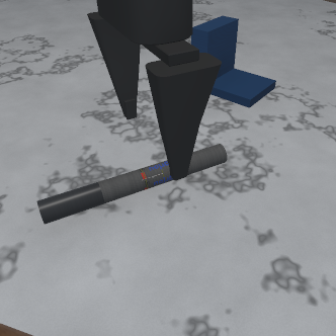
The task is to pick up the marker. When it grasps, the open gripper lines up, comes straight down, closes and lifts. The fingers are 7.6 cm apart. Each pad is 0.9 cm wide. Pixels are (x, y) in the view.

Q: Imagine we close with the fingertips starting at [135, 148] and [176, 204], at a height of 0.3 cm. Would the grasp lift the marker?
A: Yes
